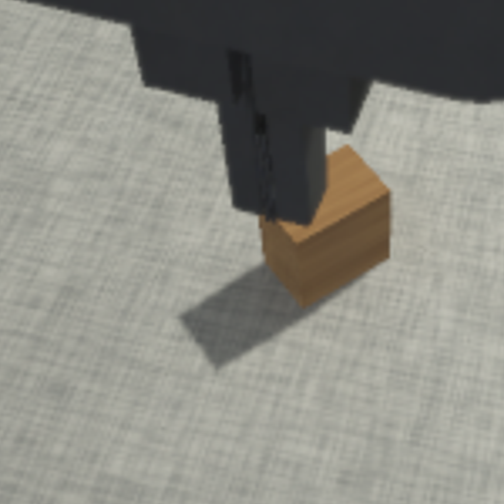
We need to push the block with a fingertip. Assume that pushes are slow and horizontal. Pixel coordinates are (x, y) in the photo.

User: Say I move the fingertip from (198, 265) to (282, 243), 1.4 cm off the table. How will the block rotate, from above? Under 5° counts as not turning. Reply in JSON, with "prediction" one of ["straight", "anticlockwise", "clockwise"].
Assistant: {"prediction": "straight"}

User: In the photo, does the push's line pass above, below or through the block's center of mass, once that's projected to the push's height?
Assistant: Through it
